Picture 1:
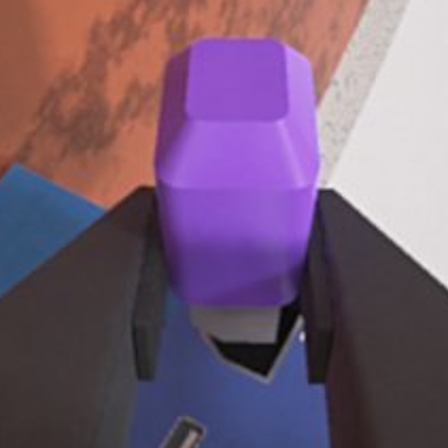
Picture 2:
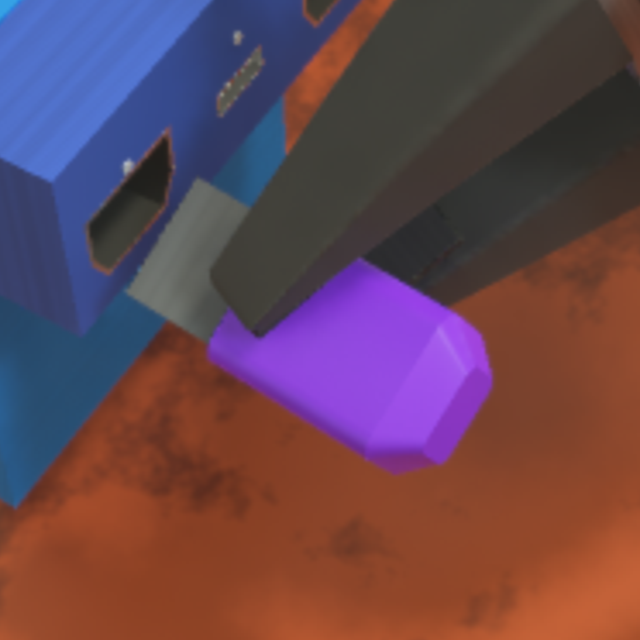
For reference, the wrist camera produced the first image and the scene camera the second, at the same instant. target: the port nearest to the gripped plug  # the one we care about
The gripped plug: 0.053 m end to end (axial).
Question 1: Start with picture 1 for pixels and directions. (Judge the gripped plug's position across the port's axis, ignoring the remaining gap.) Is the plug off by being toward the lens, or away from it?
Away from the lens, 2 mm.

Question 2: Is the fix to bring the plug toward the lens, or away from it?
Toward the lens, 2 mm.

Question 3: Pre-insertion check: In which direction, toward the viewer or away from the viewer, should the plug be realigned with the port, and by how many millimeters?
Toward the viewer, 2 mm

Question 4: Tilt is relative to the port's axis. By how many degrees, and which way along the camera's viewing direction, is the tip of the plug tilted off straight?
4° toward the camera

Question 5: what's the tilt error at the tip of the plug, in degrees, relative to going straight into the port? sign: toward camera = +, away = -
+4°

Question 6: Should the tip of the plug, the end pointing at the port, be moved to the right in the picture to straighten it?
Yes

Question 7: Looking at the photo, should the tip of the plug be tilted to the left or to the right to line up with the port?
To the right.

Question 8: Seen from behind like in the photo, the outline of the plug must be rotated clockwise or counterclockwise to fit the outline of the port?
clockwise

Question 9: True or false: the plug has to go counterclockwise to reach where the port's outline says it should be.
False.

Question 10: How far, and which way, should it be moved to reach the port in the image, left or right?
4 mm right

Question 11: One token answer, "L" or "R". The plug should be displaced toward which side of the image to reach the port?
R

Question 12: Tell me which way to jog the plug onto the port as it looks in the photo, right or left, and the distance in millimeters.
Right, 4 millimeters
